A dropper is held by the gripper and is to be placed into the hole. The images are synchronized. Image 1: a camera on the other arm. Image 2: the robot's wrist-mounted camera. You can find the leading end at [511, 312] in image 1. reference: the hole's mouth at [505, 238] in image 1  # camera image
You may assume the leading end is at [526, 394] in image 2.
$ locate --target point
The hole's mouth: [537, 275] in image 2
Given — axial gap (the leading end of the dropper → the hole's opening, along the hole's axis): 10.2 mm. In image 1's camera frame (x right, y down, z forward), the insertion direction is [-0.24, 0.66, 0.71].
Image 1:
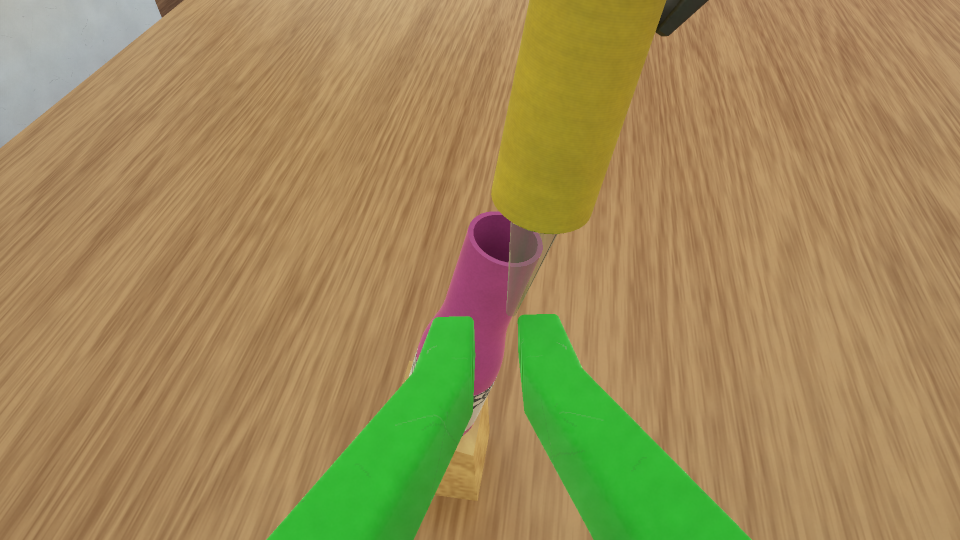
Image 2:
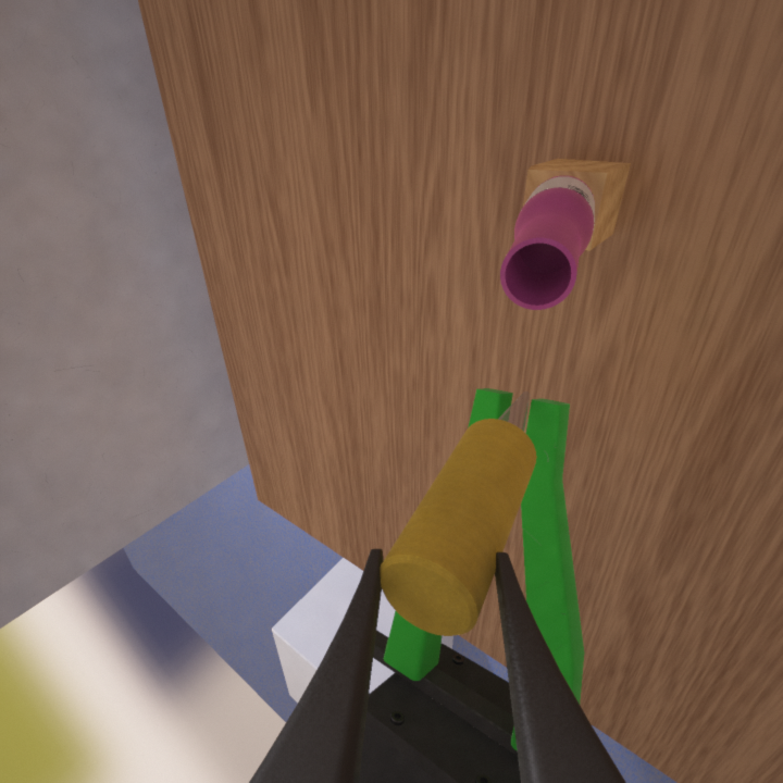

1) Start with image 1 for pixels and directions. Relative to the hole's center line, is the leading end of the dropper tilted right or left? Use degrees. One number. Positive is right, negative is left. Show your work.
Leading end at [511, 312]
50 mm back along its center line: [561, 126]
If it were straight, that would be at [590, 140]
The difference has a component of 31.3 px left
At about 5.64 px/mm, that's 31.3 / 5.64 = 5.5 mm
Its tail end leans asin(5.5 / 50) = 6° that way, so its leading end points right
Answer: +6

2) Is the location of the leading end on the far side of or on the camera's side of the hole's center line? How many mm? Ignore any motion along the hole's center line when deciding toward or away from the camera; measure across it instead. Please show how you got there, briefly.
Image 1: leading end at [511, 312], hole at [505, 238]
Image 2: leading end at [526, 394], hole at [537, 275]
Let g be the gap along the axis, d the offset away from image 1's camera, and s the offset to the right in image 1
s ≈ 8.7 mm
In image 1 it looks -15.9 mm out along the axis: 0.75 g + 0.66 d - 0.02 s = -15.9
In image 2 it looks 36.4 mm out along the axis: 0.31 g - 0.95 d - 0.01 s = 36.4
Solving: g = 10.0 mm, d = -35.2 mm
Answer: Camera's side, 35.2 mm

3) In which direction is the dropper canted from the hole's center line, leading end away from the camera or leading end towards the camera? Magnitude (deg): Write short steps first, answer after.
Leading end at [511, 312]
50 mm back along its center line: [561, 126]
If it were straight, that would be at [590, 140]
The difference has a component of 3.3 px away from the camera
At about 2.96 px/mm, that's 3.3 / 2.96 = 1.1 mm
Its tail end leans asin(1.1 / 50) = 1° that way, so its leading end points towards the camera
Answer: Towards, 1°
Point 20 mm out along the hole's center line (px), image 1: [526, 185]
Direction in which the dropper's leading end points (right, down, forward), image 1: [-0.15, 0.71, 0.69]
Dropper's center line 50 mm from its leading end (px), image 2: [479, 489]
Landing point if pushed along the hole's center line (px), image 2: [530, 379]
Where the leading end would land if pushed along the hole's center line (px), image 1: [499, 338]
